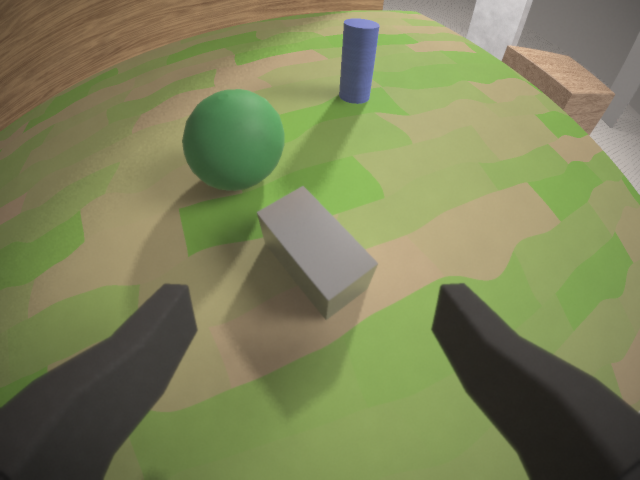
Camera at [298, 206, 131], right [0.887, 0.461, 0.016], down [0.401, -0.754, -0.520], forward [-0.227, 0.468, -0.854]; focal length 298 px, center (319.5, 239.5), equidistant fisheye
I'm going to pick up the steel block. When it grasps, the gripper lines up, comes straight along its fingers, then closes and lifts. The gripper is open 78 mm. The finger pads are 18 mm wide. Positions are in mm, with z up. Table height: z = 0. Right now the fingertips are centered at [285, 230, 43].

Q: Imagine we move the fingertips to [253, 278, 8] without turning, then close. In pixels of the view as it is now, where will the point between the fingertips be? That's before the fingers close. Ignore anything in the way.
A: [303, 222]

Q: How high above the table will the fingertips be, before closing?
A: 8 mm

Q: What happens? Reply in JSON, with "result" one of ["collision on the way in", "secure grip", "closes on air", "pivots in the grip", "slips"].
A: {"result": "secure grip"}

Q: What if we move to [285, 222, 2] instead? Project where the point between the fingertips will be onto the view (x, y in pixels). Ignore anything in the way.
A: [306, 355]

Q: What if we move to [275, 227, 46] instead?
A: [280, 303]

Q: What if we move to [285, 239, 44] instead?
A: [327, 288]

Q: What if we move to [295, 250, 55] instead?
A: [377, 255]

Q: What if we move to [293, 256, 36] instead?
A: [367, 265]

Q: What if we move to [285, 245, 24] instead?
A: [333, 294]
